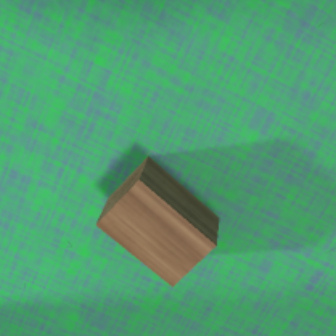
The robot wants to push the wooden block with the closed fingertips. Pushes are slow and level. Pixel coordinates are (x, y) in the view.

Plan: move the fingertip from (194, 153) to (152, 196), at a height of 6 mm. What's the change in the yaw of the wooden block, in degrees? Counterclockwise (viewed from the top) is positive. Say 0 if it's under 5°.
34
